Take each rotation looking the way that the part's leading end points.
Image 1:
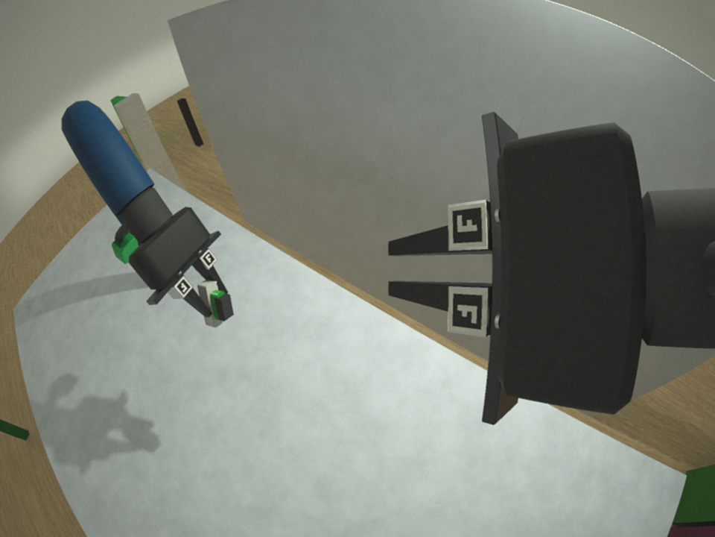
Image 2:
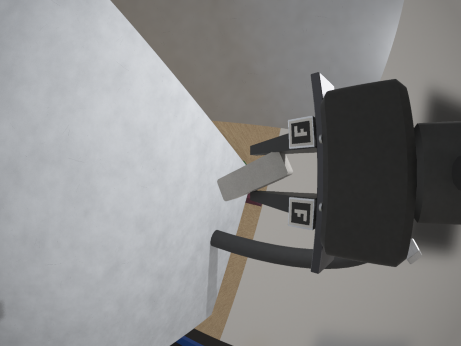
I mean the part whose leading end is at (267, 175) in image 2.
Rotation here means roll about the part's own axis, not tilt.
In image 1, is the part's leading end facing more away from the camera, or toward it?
toward
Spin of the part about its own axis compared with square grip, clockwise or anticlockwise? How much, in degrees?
23° anticlockwise
